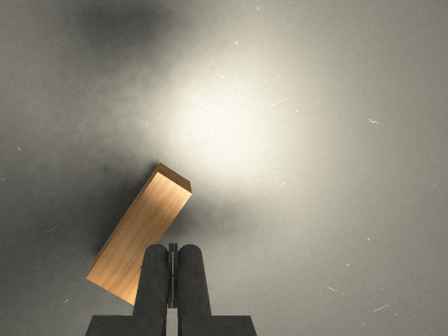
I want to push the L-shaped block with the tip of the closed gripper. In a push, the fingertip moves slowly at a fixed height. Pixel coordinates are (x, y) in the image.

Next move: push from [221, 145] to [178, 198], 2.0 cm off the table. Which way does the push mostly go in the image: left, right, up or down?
down

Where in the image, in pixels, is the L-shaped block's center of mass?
[141, 239]

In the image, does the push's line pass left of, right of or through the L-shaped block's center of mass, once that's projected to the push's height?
Through it

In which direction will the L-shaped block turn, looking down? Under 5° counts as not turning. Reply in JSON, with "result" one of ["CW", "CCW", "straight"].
{"result": "straight"}
